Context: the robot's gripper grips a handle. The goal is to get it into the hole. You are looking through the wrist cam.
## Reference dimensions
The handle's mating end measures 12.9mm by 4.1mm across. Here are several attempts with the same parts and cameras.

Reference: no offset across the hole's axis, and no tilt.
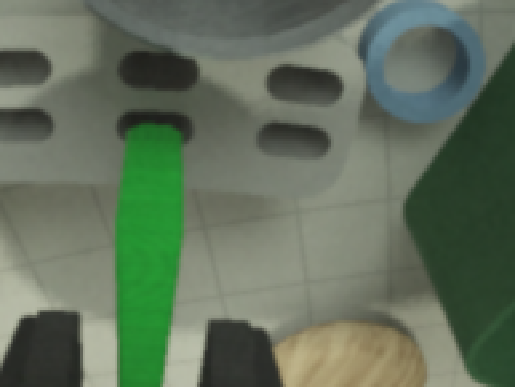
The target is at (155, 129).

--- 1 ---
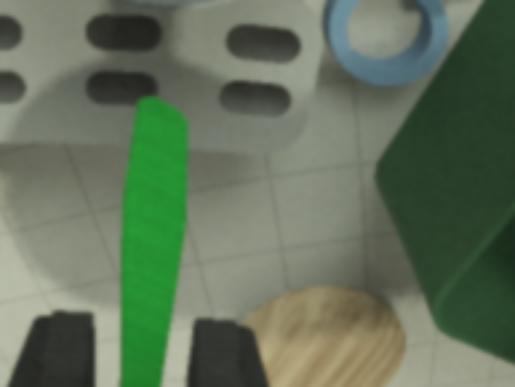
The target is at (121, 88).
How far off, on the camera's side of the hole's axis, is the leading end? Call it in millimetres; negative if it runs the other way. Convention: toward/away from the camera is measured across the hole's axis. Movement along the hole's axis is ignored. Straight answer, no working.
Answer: 2
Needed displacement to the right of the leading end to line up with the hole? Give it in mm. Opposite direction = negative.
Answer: -10
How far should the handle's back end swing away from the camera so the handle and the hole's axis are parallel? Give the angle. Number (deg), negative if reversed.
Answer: -5.4
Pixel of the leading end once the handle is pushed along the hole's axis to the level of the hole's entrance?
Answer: (164, 86)

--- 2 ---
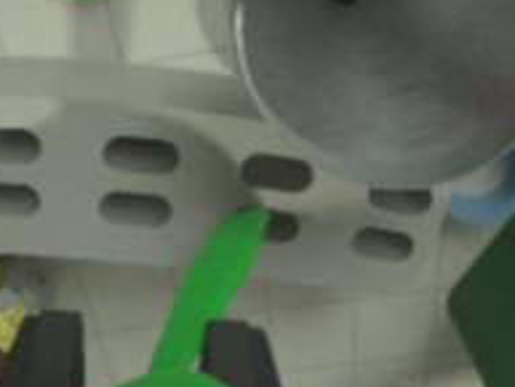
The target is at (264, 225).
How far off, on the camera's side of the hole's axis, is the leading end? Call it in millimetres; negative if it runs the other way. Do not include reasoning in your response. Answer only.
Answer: 5
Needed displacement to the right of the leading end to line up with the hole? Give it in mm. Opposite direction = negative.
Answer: 4
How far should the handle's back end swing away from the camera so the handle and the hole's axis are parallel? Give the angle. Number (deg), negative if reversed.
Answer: 16.2
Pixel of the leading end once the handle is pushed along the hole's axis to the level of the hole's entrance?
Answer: (245, 213)

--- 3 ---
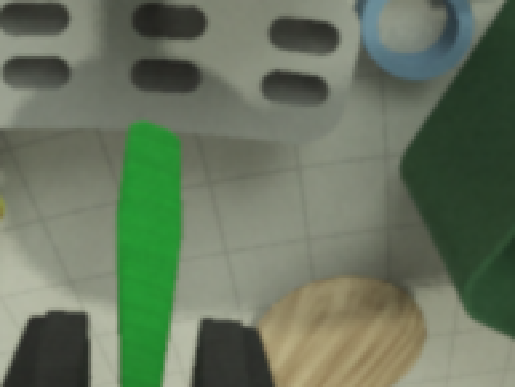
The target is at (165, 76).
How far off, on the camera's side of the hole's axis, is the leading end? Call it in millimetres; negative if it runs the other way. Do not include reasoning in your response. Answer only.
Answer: -7
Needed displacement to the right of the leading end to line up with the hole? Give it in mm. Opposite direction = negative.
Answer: 2
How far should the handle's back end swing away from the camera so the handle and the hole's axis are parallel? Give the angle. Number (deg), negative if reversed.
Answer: -0.1
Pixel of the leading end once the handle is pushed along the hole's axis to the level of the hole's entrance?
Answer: (156, 100)

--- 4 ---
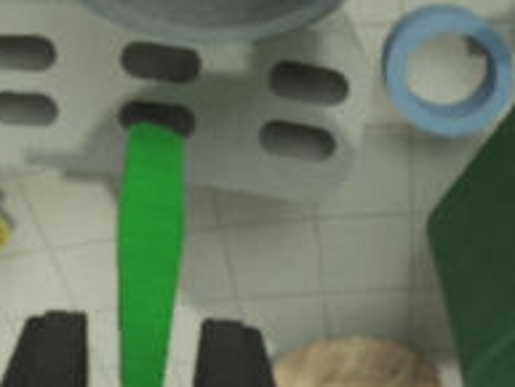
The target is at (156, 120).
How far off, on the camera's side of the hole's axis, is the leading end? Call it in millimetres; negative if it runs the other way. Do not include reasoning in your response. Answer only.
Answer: -2
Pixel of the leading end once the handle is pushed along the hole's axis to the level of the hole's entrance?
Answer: (156, 127)

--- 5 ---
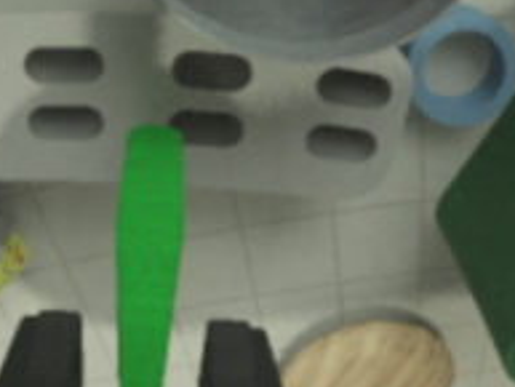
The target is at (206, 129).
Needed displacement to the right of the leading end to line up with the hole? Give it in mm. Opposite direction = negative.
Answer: 12
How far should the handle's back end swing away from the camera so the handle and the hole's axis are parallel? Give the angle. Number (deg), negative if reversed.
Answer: 0.0
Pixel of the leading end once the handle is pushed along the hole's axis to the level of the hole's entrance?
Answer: (155, 128)

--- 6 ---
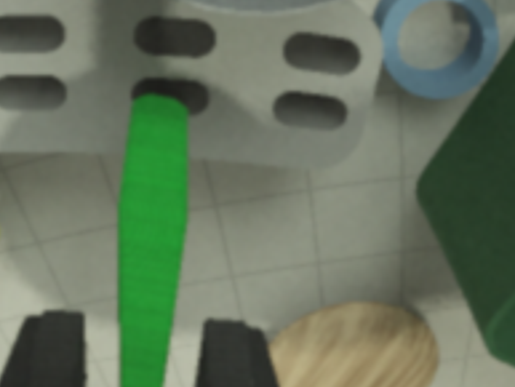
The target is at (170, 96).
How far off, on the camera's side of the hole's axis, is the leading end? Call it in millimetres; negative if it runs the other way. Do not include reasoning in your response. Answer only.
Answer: 0
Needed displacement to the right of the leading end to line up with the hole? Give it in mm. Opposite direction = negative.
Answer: 2
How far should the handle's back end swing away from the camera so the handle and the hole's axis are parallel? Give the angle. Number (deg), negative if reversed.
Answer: -6.4
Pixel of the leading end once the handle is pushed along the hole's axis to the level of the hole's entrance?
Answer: (160, 96)

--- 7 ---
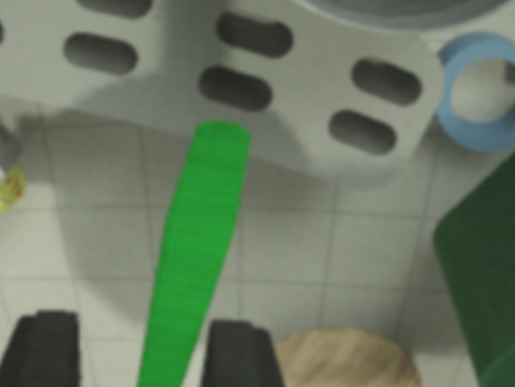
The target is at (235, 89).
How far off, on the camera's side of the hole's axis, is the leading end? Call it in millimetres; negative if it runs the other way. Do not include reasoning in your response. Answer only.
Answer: -7
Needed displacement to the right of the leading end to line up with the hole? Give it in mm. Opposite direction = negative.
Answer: 2
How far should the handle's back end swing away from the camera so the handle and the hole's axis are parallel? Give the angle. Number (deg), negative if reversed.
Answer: -3.3
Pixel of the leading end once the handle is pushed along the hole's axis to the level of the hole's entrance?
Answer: (226, 112)
